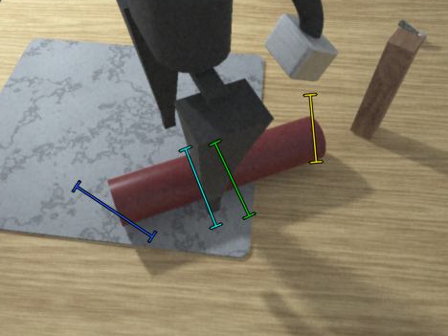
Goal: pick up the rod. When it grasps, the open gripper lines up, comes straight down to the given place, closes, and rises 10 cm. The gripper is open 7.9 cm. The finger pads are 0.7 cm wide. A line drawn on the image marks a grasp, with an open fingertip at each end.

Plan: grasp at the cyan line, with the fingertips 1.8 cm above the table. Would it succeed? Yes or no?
Yes
